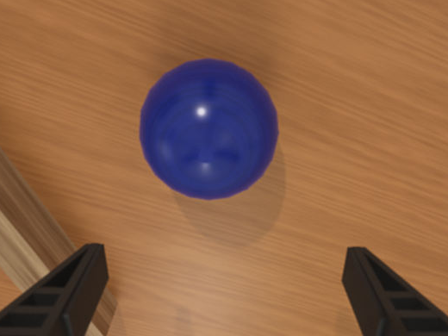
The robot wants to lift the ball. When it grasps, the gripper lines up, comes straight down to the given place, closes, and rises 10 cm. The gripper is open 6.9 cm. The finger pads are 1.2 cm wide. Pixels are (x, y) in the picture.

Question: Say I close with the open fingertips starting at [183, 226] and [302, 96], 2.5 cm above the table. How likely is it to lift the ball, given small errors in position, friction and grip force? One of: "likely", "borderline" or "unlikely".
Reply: borderline
